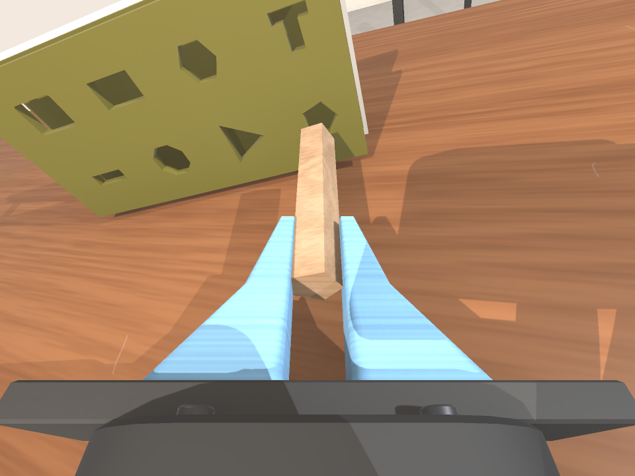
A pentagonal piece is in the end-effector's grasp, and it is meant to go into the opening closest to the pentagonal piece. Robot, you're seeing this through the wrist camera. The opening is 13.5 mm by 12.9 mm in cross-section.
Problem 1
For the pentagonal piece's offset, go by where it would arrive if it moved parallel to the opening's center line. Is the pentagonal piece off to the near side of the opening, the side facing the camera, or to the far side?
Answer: far
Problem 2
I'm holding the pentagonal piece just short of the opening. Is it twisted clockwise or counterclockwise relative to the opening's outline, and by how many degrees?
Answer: Clockwise, 16 degrees.
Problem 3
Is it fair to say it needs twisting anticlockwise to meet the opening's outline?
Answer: Yes
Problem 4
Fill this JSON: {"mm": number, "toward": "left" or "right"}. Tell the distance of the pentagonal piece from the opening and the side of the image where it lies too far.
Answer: {"mm": 1.5, "toward": "left"}
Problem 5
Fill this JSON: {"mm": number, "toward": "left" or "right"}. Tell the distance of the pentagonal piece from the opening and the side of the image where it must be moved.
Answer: {"mm": 1.5, "toward": "right"}
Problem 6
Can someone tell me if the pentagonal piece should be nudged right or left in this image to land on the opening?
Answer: It should be nudged right.
